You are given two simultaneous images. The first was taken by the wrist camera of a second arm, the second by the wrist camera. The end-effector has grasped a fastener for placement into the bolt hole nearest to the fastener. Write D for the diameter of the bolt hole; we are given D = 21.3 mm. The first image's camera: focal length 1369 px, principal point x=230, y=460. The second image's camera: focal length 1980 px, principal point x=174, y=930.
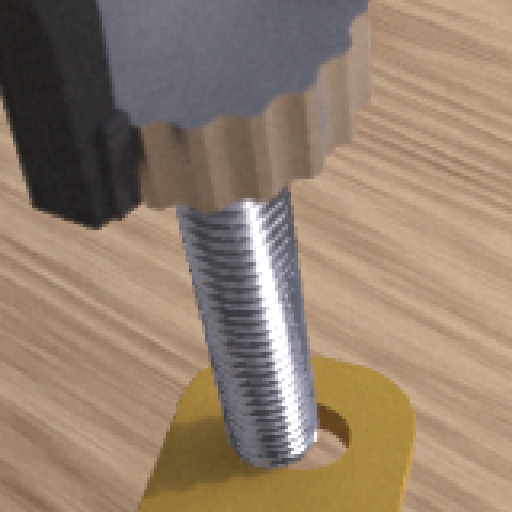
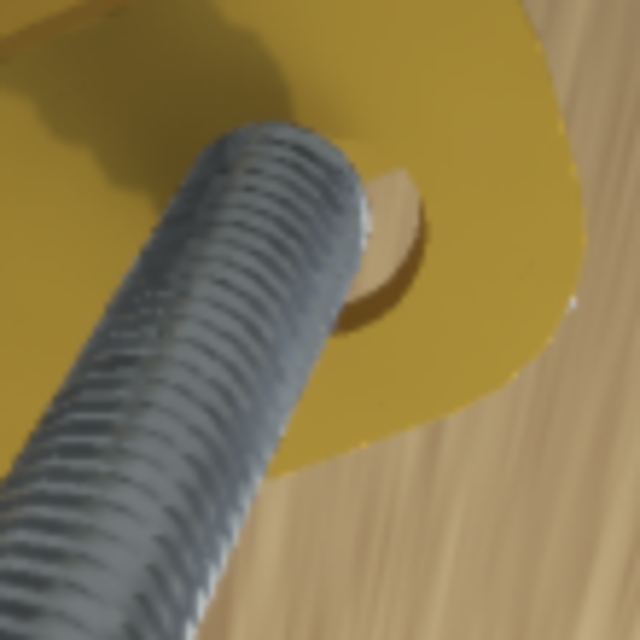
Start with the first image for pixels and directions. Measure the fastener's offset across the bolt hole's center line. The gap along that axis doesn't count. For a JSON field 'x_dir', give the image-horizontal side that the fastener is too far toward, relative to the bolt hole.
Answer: left
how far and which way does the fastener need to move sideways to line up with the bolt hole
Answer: 6.3 mm right
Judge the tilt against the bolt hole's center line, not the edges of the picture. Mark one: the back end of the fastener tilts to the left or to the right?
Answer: left
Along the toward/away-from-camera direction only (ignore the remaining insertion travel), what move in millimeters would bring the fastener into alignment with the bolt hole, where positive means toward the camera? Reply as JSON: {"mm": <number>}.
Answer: {"mm": -1.9}
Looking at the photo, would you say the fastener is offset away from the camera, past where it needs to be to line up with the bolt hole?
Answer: No
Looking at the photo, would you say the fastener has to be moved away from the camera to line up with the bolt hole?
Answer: Yes
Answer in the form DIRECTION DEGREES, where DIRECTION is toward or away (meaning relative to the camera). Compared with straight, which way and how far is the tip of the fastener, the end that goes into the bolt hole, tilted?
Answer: away 16
